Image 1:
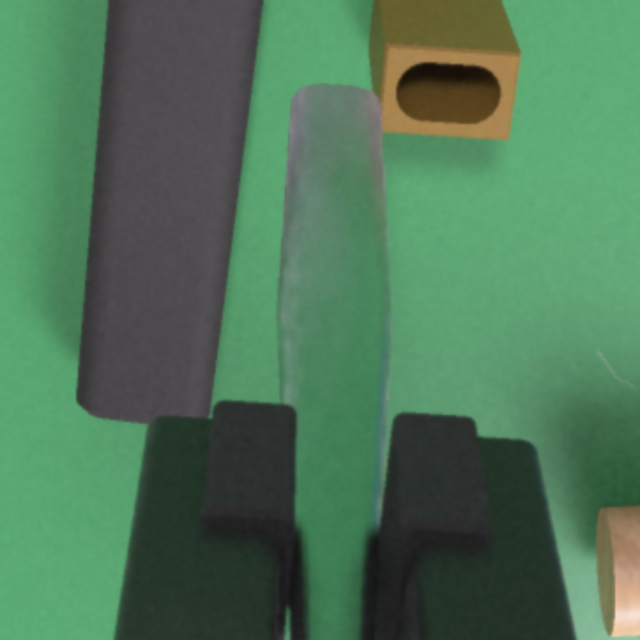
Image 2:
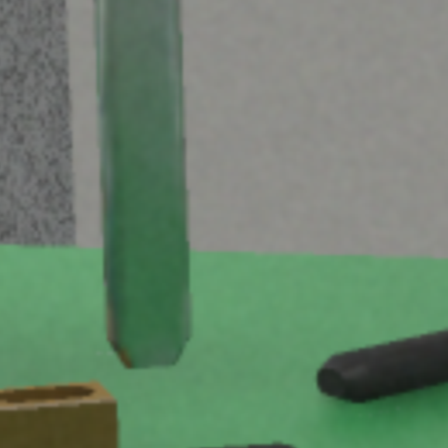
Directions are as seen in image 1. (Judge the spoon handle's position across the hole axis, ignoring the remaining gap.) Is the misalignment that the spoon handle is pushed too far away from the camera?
No
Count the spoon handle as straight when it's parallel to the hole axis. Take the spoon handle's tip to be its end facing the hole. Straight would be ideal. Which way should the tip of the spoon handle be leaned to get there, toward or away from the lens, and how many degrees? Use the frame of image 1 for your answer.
Away from the lens, 3°
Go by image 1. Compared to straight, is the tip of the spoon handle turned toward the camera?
Yes
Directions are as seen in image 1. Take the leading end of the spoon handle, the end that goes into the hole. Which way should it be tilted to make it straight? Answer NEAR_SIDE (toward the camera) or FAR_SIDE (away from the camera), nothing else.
FAR_SIDE
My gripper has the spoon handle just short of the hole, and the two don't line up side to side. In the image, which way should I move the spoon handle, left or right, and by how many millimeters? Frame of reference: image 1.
Right, 14.4 mm
